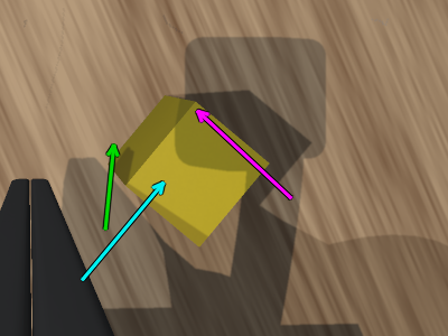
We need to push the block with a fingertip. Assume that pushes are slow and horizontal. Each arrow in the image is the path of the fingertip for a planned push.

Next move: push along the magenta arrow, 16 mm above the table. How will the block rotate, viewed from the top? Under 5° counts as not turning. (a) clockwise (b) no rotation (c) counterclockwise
c
